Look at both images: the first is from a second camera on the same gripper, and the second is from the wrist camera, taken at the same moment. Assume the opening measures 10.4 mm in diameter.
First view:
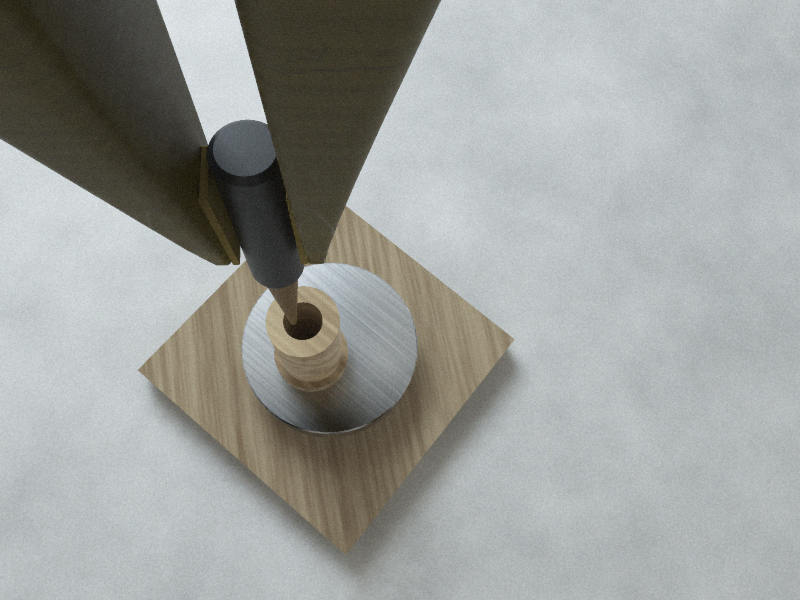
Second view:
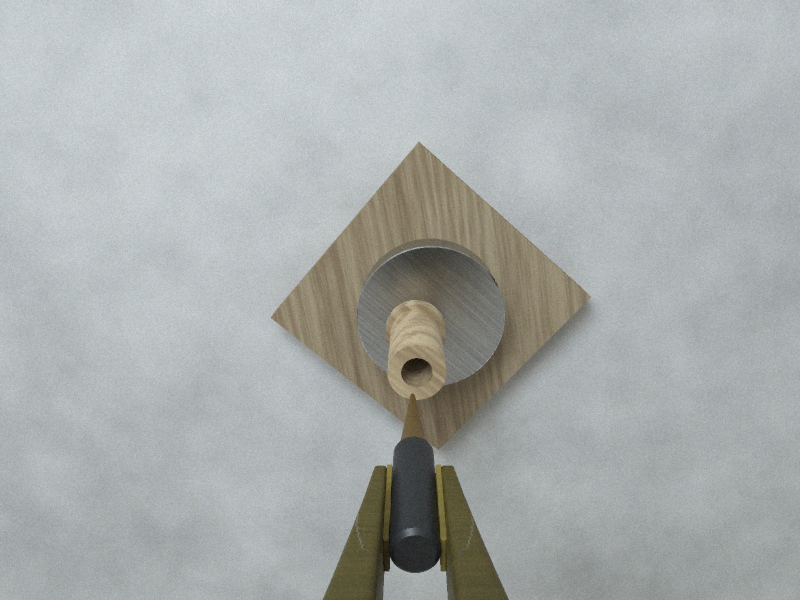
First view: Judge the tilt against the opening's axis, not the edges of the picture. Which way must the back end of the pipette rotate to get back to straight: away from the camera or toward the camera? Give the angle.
Toward the camera, 2°
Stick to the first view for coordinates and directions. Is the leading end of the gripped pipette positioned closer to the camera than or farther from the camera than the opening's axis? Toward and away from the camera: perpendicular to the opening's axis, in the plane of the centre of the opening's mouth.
Closer
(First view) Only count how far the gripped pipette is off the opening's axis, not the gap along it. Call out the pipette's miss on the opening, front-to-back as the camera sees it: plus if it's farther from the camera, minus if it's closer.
-2.6 mm
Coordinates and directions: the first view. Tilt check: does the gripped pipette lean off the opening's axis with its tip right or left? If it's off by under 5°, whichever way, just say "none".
none
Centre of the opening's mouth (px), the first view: (302, 321)
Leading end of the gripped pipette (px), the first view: (293, 321)
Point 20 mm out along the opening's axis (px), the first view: (296, 298)
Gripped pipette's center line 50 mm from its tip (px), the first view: (269, 235)
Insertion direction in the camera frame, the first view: [-0.08, 0.30, 0.95]
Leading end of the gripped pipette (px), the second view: (412, 395)
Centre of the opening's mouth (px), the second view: (416, 372)
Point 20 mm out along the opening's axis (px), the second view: (417, 399)
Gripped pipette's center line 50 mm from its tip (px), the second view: (413, 480)
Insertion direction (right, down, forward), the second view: [0.01, -0.29, 0.96]
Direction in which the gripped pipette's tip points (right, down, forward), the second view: [0.01, -0.25, 0.97]
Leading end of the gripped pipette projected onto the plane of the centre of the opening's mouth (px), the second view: (412, 381)
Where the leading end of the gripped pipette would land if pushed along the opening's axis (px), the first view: (297, 332)
